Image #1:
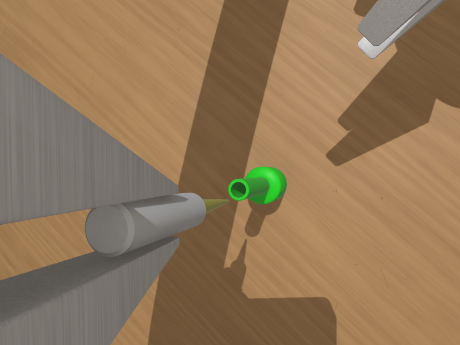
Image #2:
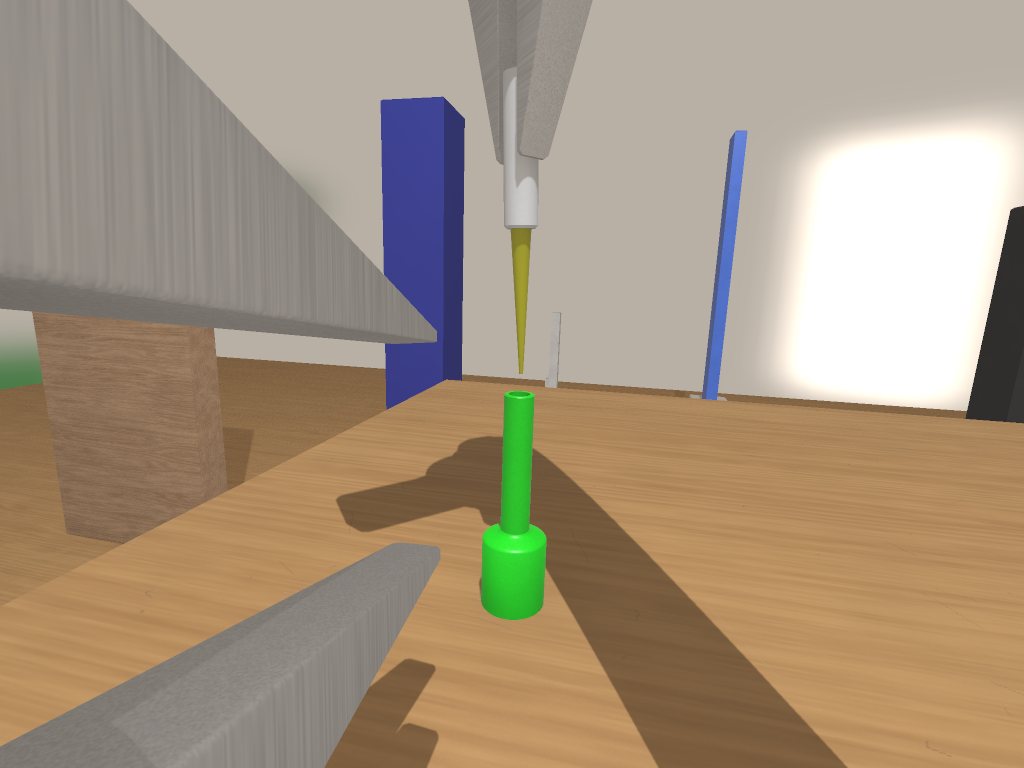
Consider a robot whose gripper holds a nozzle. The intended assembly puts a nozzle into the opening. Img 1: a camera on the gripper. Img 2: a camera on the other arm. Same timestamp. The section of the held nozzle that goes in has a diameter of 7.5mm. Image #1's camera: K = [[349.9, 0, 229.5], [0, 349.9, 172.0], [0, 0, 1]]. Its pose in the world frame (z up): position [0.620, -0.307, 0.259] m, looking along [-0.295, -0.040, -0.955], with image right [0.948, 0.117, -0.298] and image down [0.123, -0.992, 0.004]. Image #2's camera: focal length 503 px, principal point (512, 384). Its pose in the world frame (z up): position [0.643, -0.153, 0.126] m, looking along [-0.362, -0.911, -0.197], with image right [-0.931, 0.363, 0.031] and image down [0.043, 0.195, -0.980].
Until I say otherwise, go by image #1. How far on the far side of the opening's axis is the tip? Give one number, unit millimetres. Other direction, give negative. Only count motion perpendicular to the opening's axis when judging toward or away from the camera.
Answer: +5
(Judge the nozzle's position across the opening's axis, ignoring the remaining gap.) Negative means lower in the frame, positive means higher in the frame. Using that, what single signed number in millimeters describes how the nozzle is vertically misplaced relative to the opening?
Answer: -4 mm
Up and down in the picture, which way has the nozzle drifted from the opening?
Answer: Down
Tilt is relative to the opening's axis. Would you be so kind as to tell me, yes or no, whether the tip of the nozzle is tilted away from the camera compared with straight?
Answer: Yes
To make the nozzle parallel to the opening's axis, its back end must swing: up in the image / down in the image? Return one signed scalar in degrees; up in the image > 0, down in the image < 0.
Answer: -0.6
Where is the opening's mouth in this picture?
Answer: (238, 189)
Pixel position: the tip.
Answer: (228, 200)
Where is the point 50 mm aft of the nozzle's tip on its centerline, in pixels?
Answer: (193, 209)
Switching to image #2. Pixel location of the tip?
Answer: (521, 373)
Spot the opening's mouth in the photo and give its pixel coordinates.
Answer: (519, 393)
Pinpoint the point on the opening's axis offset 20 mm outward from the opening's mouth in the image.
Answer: (521, 340)
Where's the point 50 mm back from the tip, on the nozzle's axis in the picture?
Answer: (521, 237)
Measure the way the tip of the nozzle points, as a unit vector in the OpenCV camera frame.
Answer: [0.01, 0.97, 0.24]
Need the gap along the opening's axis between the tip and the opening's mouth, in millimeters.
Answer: 7 mm
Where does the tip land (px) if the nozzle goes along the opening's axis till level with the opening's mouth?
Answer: (520, 390)
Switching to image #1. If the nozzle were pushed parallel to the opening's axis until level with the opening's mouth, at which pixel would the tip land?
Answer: (232, 199)
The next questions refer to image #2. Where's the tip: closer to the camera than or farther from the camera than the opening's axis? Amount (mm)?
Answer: Farther, 6 mm
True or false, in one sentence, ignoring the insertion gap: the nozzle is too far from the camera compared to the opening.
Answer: True, it is too far from the camera.
